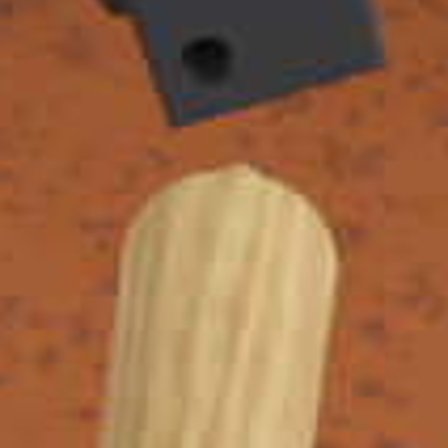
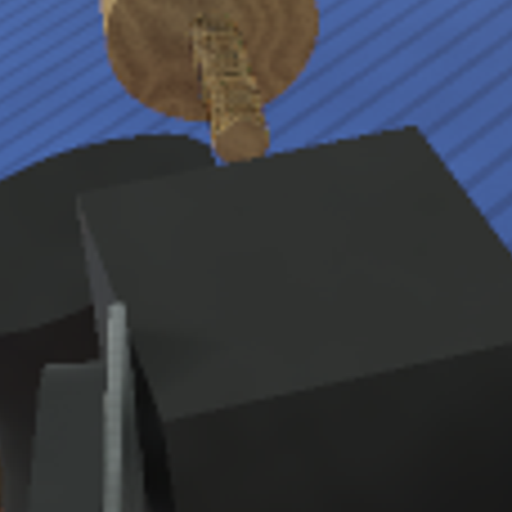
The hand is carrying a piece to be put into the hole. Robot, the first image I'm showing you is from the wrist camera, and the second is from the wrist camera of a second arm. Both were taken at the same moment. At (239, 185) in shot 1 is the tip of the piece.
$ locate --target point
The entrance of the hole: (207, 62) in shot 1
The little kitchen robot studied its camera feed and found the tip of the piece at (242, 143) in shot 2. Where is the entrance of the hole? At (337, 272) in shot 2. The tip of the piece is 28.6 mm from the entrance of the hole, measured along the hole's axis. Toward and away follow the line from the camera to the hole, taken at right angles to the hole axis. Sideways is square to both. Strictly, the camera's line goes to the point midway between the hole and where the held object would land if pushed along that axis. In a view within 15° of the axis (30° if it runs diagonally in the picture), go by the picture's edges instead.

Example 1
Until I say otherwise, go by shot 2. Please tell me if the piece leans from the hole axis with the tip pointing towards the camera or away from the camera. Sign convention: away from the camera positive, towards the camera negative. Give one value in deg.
7.3

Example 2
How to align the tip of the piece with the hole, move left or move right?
right

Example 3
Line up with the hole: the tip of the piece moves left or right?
right

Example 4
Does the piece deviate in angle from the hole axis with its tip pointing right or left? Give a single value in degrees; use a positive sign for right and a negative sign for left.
-8.8

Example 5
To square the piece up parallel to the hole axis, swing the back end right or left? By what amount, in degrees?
left, 8.8°
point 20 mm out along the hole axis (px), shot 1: (219, 147)
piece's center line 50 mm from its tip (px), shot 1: (209, 414)
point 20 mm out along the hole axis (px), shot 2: (279, 173)
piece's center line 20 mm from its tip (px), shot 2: (213, 34)
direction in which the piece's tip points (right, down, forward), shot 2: [0.15, 0.61, -0.78]
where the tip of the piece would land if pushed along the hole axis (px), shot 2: (319, 280)
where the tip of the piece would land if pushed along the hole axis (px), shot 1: (220, 61)
